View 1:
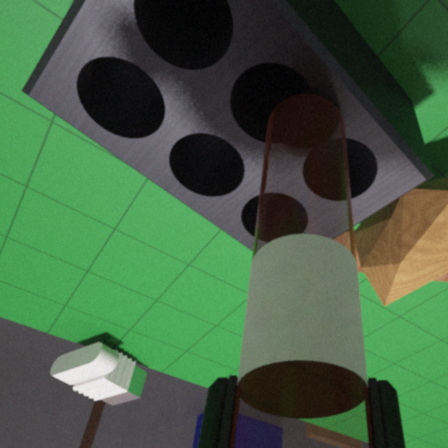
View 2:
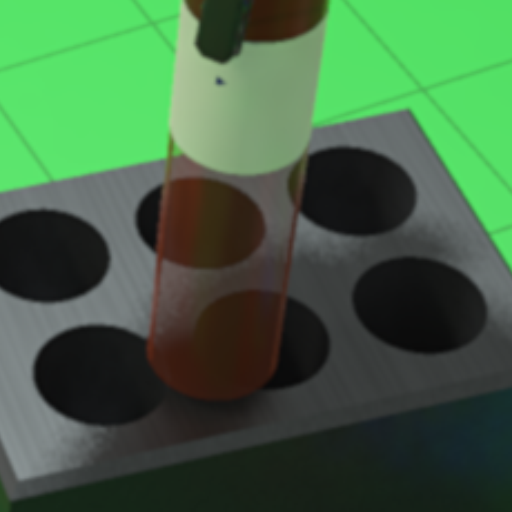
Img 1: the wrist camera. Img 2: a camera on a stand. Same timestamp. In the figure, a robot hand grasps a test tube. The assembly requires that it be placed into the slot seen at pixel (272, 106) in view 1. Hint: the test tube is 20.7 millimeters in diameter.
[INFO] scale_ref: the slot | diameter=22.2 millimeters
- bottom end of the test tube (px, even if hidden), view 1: (306, 129)
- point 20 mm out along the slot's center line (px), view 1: (267, 149)
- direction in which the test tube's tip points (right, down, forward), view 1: [0.02, -0.77, 0.63]
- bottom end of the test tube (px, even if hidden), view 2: (211, 355)
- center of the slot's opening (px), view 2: (262, 339)
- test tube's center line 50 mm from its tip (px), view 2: (239, 128)
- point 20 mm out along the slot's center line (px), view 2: (275, 253)
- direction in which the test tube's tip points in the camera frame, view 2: [0.02, 0.70, 0.71]
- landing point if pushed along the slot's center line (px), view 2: (210, 364)
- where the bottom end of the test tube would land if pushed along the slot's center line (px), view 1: (306, 125)
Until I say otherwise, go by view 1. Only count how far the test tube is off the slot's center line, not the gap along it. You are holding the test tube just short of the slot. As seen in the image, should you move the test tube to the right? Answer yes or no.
No
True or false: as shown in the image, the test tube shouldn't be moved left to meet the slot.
False
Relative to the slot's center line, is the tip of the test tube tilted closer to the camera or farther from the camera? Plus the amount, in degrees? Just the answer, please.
closer, 1 deg
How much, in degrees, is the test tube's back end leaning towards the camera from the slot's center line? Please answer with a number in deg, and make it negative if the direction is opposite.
-1
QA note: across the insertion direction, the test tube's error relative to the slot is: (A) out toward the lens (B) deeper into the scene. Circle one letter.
B
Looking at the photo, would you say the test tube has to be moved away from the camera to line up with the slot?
No
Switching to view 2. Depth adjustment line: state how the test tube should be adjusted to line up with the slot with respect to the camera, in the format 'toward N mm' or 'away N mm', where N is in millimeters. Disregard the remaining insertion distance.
away 7.1 mm
